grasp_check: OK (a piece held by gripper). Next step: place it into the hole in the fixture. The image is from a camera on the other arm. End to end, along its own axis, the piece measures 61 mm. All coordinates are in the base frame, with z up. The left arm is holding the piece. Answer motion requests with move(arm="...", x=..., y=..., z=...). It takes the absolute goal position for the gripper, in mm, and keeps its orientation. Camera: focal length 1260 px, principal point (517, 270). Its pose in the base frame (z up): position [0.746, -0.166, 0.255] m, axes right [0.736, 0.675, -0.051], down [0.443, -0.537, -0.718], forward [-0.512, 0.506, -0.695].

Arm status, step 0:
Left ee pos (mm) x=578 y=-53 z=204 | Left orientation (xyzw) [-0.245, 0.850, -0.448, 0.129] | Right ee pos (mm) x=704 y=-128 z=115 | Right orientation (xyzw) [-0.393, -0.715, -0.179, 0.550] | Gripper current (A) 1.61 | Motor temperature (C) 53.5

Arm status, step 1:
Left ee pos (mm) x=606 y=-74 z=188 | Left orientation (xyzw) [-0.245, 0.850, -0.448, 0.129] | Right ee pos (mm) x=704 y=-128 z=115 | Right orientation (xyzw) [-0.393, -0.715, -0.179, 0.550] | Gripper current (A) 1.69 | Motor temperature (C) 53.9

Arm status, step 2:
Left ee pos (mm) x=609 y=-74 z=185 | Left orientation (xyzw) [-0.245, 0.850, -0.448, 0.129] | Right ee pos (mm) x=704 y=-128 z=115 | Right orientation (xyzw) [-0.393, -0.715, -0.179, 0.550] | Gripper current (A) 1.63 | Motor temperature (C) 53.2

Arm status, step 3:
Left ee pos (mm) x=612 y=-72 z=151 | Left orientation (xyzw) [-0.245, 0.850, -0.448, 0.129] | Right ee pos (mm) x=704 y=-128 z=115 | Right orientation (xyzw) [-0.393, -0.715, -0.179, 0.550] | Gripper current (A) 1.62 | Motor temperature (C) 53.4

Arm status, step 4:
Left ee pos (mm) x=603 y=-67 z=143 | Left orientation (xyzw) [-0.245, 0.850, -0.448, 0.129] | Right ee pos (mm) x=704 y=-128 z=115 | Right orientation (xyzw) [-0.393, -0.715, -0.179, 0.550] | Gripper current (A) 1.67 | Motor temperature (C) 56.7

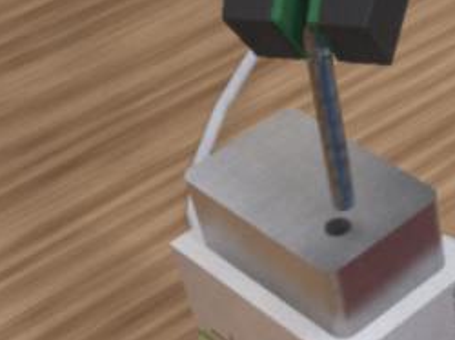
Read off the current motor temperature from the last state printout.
56.7 C
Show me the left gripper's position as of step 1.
x=606 y=-74 z=188
